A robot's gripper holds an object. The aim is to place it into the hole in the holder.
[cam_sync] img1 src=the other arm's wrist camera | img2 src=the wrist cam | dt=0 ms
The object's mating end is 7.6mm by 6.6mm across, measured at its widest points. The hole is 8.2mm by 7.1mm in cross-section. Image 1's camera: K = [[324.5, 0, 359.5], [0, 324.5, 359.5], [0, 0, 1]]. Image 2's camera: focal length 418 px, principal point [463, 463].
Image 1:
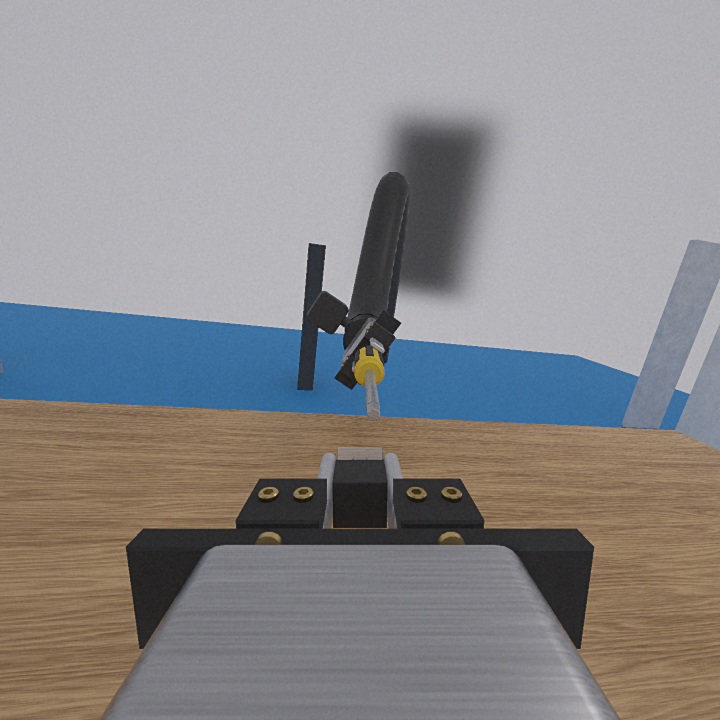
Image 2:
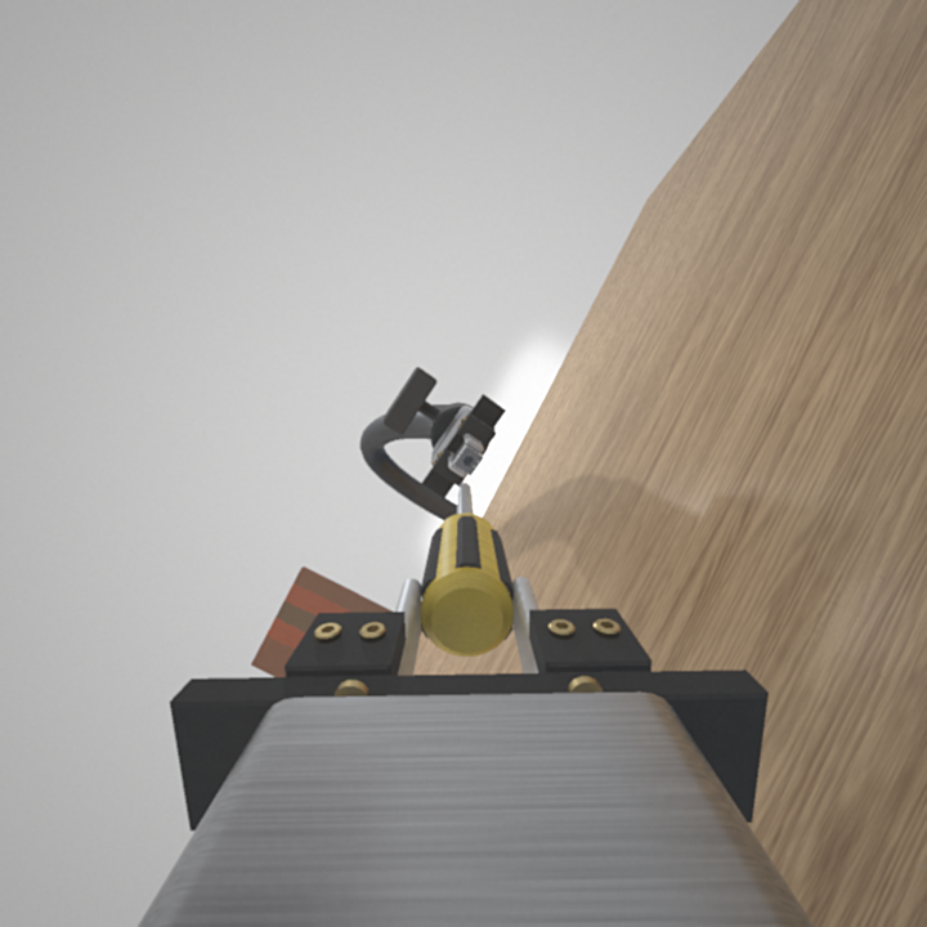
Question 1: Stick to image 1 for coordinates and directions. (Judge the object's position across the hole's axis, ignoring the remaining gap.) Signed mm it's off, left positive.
-7.2 mm

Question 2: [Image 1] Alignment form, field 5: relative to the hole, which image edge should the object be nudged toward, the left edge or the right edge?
Left edge

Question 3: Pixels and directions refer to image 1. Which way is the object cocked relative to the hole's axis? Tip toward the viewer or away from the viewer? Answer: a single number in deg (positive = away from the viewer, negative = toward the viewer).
3

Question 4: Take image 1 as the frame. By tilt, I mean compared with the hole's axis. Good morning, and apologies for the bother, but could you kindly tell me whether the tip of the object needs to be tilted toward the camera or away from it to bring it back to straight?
Toward

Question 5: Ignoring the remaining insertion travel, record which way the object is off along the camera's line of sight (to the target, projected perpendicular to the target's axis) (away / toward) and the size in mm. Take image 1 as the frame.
Toward, 0.9 mm

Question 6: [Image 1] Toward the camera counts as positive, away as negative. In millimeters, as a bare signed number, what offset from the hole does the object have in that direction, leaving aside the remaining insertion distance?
0.9
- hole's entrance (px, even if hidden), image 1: [360, 465]
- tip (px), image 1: [373, 415]
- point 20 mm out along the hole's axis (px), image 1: [360, 442]
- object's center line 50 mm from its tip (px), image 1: [370, 386]
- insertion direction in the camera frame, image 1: [0.00, 0.17, -0.99]
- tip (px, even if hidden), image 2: [464, 488]
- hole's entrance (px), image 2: [468, 461]
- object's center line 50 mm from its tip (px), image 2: [465, 514]
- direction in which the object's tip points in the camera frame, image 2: [0.00, -0.18, 0.98]
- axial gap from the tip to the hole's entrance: 50.4 mm
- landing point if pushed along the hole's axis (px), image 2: [461, 468]
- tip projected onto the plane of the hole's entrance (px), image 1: [379, 462]

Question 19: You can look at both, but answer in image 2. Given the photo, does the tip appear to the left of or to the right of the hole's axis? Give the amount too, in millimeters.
left, 5.1 mm

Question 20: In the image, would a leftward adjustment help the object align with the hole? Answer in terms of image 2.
No
